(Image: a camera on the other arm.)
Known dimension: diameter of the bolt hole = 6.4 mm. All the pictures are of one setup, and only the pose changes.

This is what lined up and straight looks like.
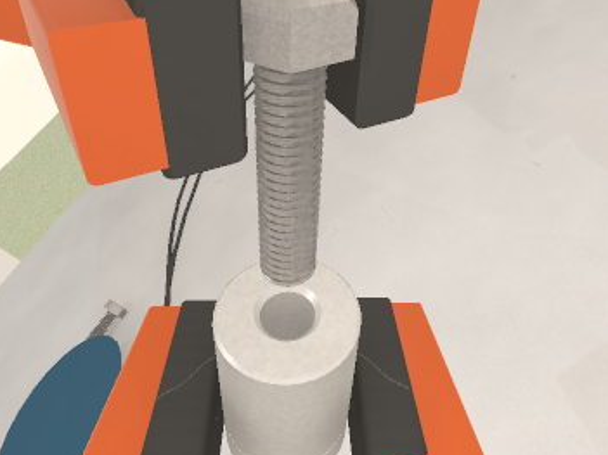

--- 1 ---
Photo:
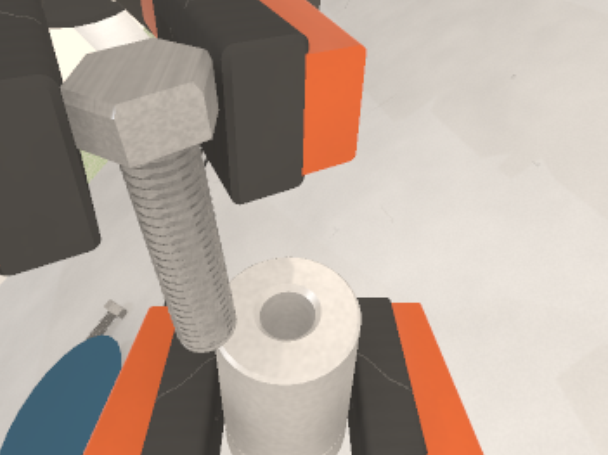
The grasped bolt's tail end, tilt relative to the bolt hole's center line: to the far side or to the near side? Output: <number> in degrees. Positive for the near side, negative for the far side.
1

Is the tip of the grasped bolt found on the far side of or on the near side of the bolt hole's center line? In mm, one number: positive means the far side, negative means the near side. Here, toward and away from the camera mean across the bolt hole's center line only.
-3
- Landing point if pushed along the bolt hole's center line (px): (210, 348)

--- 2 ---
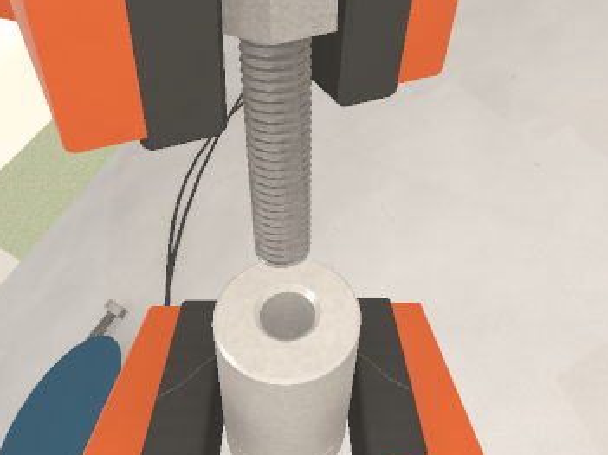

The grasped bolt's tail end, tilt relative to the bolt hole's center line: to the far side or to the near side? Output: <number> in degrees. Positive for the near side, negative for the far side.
-1

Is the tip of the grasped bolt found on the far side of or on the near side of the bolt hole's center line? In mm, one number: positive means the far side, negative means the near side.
1
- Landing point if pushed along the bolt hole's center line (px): (282, 302)

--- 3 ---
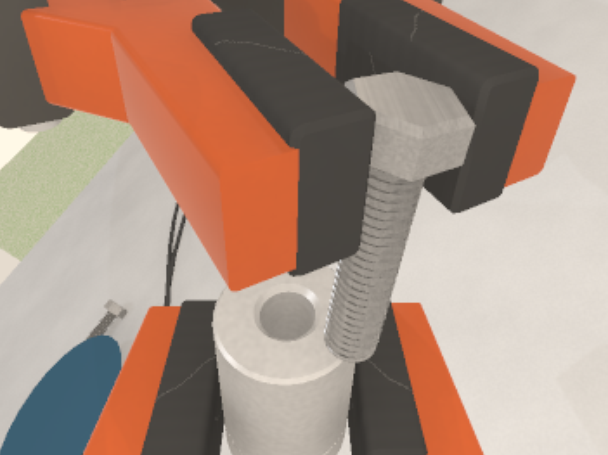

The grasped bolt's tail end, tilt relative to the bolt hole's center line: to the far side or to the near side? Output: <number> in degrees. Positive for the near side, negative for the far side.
-3

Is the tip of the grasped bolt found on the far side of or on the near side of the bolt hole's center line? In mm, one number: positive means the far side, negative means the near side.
-3
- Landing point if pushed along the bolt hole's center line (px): (349, 341)

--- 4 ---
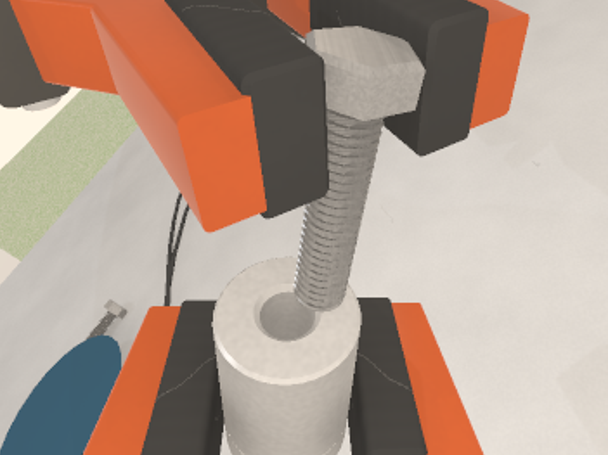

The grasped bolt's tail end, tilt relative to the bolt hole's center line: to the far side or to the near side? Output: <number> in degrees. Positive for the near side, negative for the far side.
-3

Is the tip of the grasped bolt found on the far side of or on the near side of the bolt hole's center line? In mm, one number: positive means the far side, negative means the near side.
1
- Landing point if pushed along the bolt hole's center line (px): (318, 307)

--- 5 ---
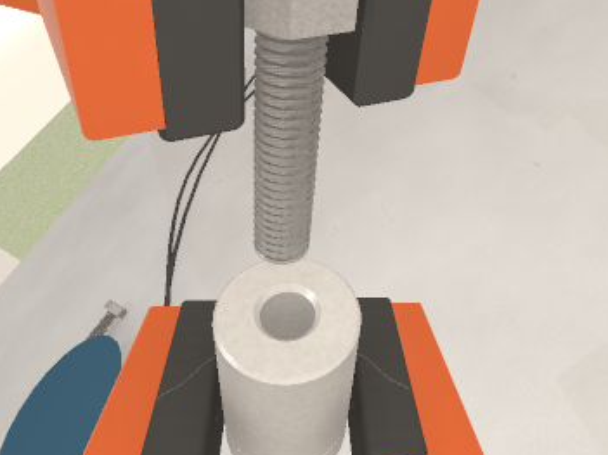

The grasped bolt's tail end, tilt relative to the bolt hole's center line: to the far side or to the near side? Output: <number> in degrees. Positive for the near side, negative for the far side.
-1

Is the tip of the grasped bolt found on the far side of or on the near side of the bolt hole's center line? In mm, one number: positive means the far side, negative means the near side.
1
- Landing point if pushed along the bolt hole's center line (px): (281, 301)

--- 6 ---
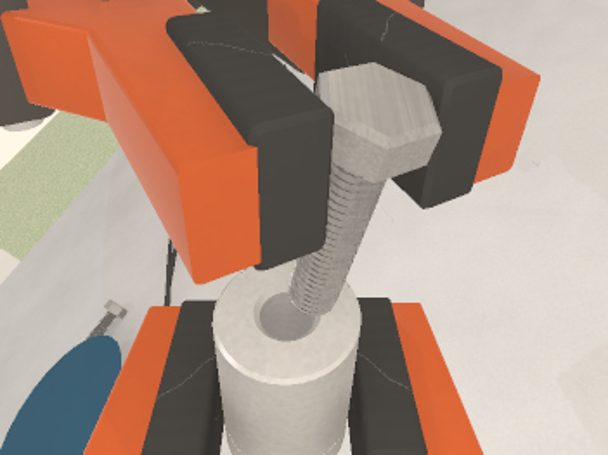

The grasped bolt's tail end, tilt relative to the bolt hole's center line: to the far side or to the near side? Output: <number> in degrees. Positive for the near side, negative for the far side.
8

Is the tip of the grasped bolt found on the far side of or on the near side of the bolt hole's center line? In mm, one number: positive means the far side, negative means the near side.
2
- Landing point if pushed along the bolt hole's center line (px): (312, 297)

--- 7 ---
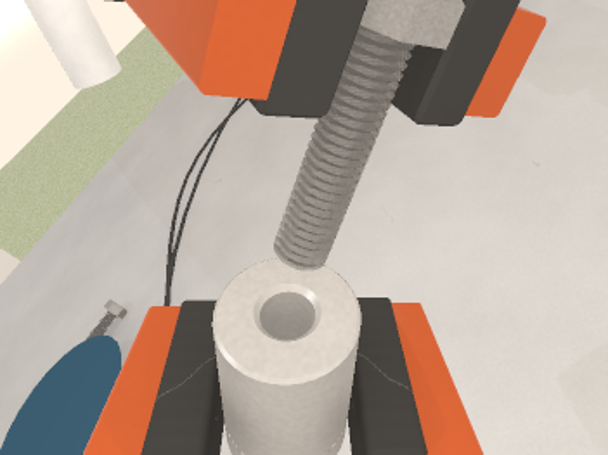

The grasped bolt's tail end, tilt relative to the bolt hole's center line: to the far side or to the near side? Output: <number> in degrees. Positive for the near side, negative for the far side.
-8

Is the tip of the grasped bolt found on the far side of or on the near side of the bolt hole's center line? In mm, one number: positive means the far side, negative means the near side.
0
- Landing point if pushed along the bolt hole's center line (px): (298, 307)
